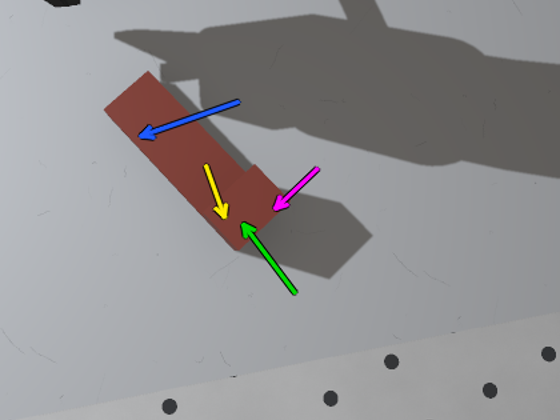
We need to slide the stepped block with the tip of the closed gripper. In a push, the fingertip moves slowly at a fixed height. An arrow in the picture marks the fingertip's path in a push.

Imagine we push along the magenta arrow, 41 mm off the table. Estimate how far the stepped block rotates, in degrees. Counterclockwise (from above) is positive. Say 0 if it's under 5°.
-13
